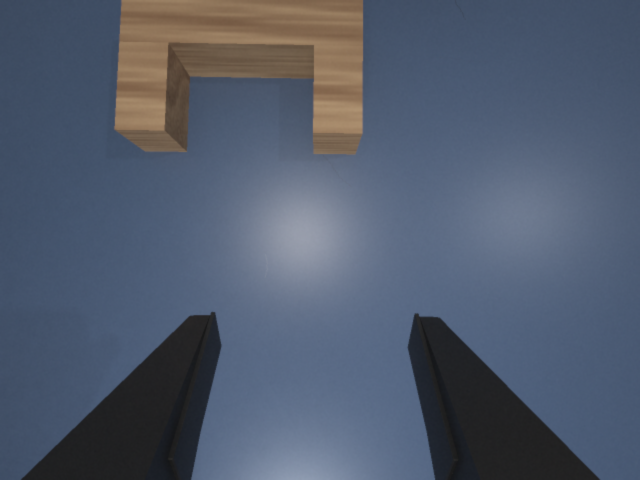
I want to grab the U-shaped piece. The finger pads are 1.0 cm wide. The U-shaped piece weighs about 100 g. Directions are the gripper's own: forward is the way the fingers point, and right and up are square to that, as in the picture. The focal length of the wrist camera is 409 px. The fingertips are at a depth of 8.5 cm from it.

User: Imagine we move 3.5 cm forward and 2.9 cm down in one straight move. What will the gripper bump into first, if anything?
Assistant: Nothing

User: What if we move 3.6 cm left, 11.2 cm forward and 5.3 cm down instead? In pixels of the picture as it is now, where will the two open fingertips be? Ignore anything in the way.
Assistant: [205, 233] and [284, 234]

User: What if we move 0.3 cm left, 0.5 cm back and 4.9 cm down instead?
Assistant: [225, 468] and [375, 469]

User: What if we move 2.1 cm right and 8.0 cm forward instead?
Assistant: [318, 164] and [426, 166]

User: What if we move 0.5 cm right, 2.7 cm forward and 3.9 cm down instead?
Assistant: [266, 351] and [392, 352]
